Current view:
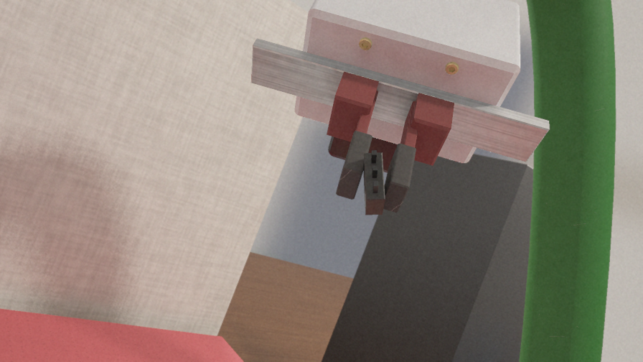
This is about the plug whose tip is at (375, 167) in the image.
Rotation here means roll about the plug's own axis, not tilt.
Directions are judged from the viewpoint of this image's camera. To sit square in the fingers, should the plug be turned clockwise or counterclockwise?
Clockwise

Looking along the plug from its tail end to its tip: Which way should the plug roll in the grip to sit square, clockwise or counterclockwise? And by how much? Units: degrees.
17.7 degrees counterclockwise
